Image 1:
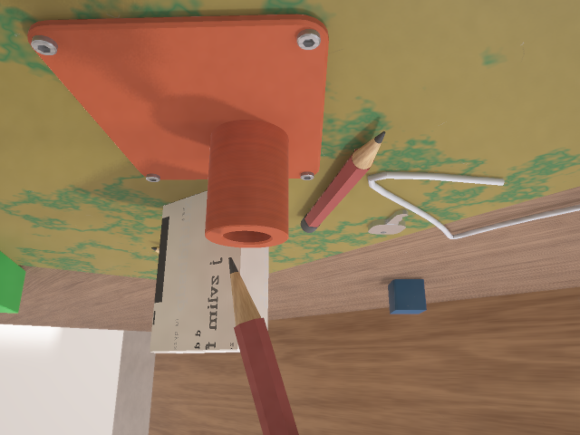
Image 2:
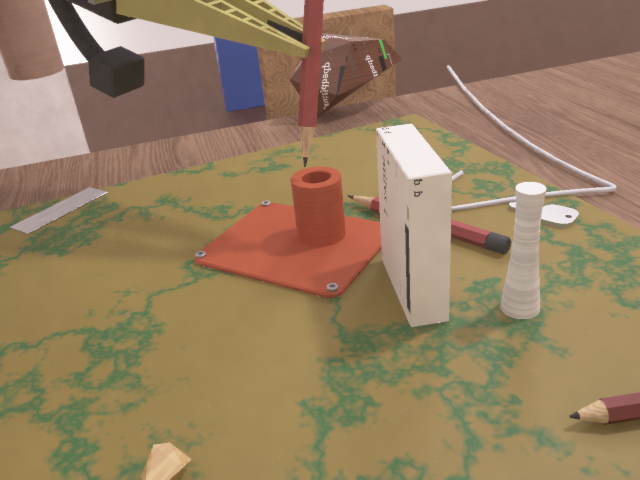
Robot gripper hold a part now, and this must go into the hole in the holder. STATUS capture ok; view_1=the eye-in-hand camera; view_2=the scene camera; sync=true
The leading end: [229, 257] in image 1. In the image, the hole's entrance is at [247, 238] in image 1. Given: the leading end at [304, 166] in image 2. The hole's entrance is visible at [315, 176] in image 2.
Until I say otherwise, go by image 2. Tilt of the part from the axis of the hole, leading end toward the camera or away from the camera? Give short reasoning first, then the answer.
If it were straight, the part would be seen about 67° from end-on
It's seen about 82° from end-on
Its back end leans 82 - 67 = 15° away from the camera, so its leading end points toward the camera
Answer: toward
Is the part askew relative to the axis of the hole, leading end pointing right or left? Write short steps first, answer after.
Leading end at [304, 166]
50 mm back along its center line: [309, 77]
If it were straight, that would be at [295, 80]
The difference has a component of 14.8 px right
At about 1.84 px/mm, that's 14.8 / 1.84 = 8.0 mm
Its back end leans asin(8.0 / 50) = 9° that way, so its leading end points left
Answer: left
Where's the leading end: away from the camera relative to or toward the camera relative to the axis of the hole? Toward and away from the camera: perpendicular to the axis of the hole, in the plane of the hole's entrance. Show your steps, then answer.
Image 2: leading end at [304, 166], hole at [315, 176]
Image 1: leading end at [229, 257], hole at [247, 238]
Let g be the gap along the axis, d the offset away from image 2's camera, and s the offset to the right in image 2
s ≈ -5.6 mm
In image 2 it looks 6.1 mm out along the axis: 0.91 g + 0.41 d = 6.1
In image 1 it looks -5.7 mm across the axis (right is positive): 0.76 d + 0.65 s = -5.7
Solving: g = 7.9 mm, d = -2.7 mm
Answer: toward
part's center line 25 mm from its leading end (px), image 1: [250, 328]
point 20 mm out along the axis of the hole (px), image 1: [245, 294]
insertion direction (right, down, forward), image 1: [0.00, -0.95, 0.31]
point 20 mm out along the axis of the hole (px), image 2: [312, 144]
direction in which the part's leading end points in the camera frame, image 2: [-0.06, 0.97, 0.24]
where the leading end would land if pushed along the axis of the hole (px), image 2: [306, 179]
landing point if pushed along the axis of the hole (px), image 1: [230, 235]
